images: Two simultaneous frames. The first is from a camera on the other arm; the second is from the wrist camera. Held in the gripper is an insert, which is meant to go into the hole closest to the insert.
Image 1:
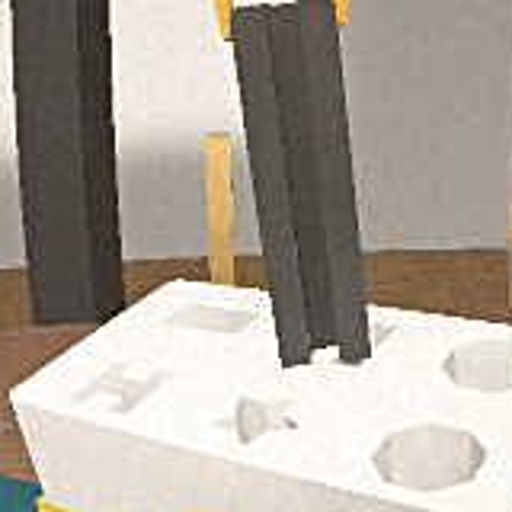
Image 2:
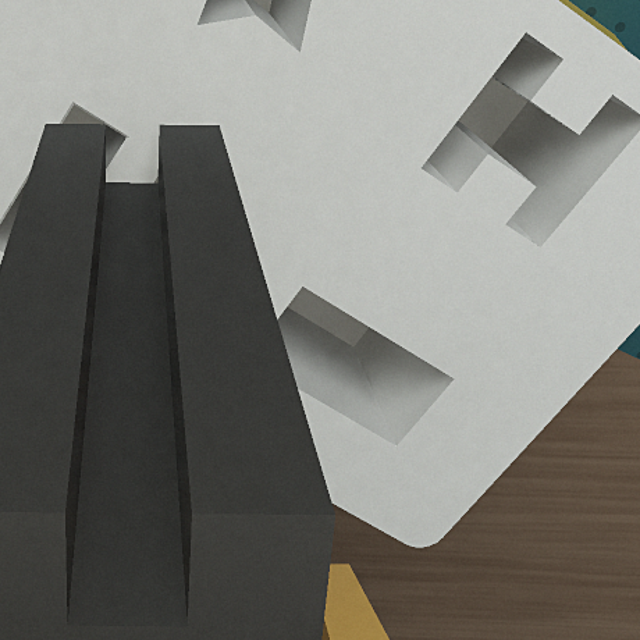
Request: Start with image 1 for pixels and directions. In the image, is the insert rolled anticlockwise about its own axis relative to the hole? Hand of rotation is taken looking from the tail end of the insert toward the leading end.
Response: yes
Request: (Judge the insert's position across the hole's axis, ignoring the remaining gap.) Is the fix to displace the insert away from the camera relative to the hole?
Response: Yes
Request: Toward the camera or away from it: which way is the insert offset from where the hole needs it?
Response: Toward
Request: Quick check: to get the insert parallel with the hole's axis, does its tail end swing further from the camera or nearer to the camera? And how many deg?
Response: 0°
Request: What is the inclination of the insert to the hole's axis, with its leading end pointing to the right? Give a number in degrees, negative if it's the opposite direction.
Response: 0
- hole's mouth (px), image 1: (339, 338)
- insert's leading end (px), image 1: (324, 341)
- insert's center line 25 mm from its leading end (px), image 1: (317, 286)
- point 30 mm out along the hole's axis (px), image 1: (331, 272)
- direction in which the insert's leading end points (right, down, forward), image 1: [0.10, 0.85, 0.51]
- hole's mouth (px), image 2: (102, 220)
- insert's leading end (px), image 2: (131, 207)
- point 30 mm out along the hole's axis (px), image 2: (97, 273)
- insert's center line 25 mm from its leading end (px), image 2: (131, 249)
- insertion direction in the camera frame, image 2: [0.00, -0.41, 0.91]
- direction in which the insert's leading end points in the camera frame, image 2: [0.00, -0.41, 0.91]
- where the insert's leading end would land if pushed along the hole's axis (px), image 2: (131, 205)
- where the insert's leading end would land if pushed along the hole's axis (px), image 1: (324, 344)
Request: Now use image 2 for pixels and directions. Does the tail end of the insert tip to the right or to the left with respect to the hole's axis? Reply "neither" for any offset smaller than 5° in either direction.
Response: neither
